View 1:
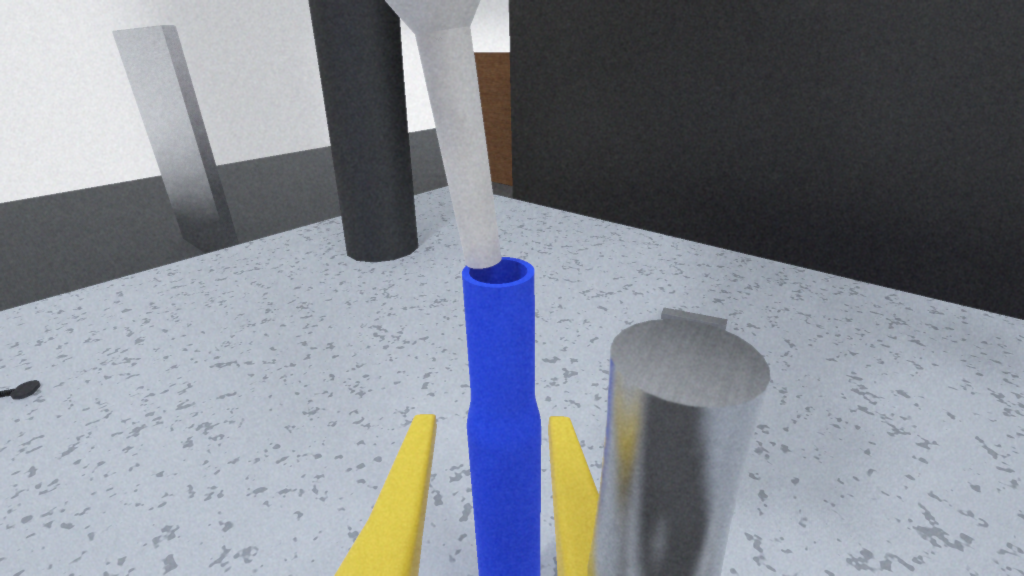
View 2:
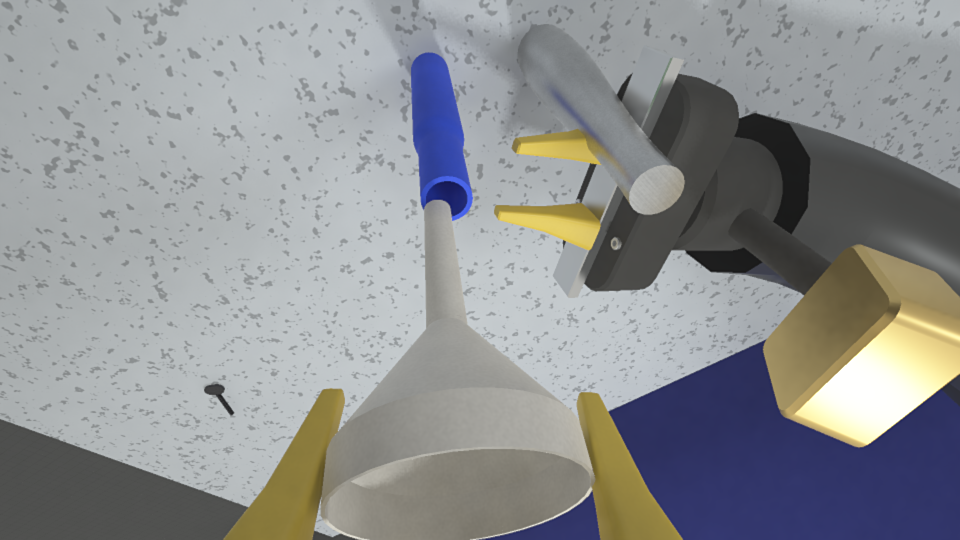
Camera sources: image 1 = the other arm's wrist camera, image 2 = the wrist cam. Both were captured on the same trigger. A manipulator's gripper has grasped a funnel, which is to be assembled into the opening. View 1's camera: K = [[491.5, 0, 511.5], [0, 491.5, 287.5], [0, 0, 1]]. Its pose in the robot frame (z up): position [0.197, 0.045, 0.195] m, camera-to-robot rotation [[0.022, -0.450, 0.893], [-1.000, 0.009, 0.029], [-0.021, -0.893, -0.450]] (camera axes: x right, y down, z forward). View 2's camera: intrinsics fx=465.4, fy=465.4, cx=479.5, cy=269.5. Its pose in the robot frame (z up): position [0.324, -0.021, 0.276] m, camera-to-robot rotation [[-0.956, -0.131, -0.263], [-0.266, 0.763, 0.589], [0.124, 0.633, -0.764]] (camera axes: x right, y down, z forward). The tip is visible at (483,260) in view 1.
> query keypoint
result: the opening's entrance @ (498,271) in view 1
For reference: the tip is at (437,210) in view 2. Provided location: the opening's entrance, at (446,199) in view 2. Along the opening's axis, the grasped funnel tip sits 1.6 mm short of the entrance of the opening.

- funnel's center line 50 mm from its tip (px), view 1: (439,15)
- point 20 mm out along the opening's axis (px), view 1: (495,184)
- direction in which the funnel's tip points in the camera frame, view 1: [0.13, 0.88, 0.46]
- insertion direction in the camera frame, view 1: [0.02, 0.89, 0.45]
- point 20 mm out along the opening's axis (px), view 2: (451,236)
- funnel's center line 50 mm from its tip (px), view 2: (448,339)
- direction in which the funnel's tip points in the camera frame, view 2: [-0.12, -0.72, 0.69]
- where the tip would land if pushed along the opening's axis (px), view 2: (437,207)
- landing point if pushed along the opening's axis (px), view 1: (483,266)

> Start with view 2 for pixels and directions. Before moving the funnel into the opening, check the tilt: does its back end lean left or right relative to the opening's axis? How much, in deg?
left, 1 degree

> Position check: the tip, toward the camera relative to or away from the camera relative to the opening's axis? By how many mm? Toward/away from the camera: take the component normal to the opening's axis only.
away, 2.5 mm

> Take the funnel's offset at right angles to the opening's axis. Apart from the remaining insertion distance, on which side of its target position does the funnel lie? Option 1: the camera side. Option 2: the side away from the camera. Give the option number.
2

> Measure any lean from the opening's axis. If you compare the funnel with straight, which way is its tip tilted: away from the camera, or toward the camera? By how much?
Toward the camera, 7 degrees
